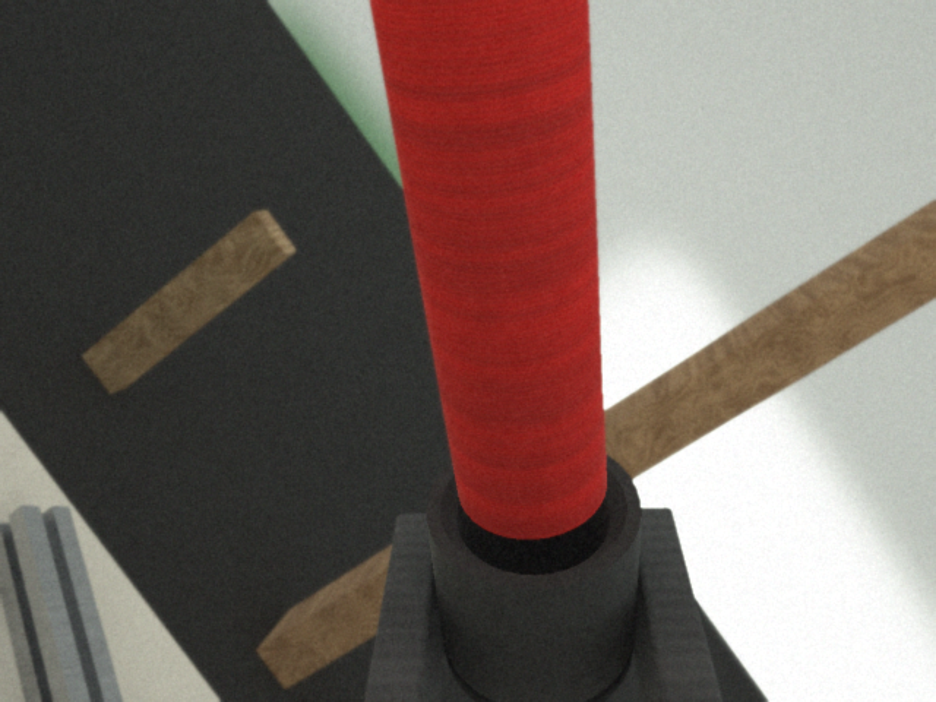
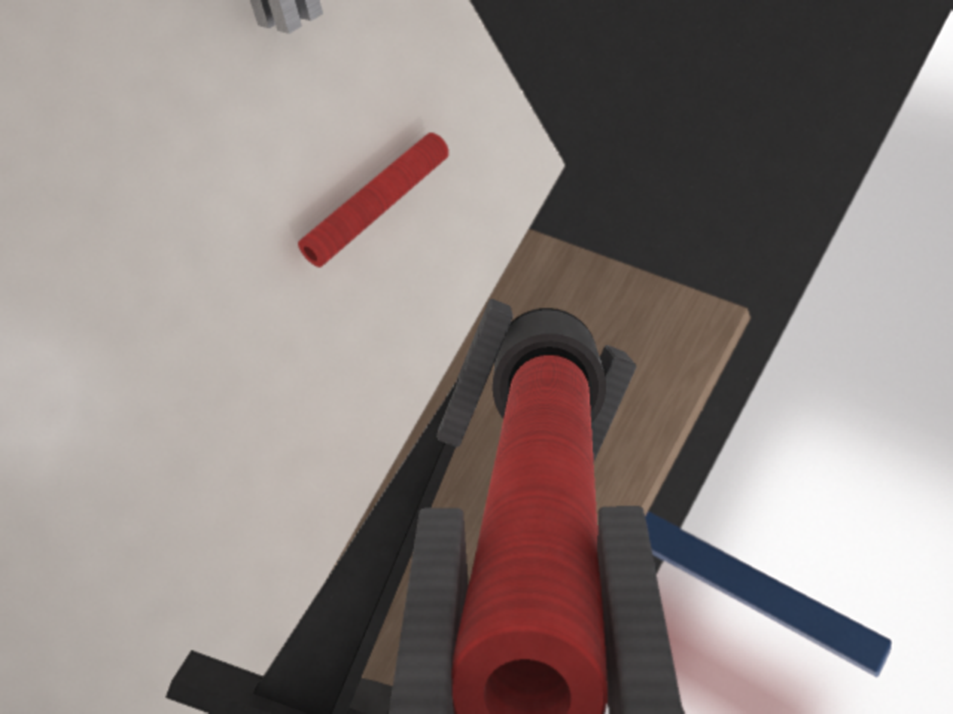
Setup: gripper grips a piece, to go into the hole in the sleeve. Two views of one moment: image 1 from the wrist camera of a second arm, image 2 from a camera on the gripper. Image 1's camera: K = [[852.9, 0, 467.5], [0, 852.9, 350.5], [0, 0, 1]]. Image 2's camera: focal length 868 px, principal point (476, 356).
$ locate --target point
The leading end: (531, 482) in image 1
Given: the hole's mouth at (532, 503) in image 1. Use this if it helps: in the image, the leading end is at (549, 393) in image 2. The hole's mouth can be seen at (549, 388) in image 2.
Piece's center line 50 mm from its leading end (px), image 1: (483, 38)
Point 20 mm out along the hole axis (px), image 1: (527, 365)
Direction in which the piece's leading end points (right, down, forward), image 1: [0.12, 0.81, 0.58]
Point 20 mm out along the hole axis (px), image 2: (552, 420)
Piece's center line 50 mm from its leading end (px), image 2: (542, 492)
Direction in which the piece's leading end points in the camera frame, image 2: [0.10, -0.28, 0.95]
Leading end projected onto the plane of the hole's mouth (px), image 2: (549, 388)
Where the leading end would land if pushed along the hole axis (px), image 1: (532, 503)
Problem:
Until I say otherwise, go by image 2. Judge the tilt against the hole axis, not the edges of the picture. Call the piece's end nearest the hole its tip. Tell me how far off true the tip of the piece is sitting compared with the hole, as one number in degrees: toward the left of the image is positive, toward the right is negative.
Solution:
-3°
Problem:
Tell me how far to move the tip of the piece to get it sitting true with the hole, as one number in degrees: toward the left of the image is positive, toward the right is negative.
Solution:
3°
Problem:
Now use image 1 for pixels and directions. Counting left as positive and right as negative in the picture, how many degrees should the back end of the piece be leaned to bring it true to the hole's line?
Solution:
-3°
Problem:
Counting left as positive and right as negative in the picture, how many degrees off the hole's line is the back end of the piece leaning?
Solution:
3°
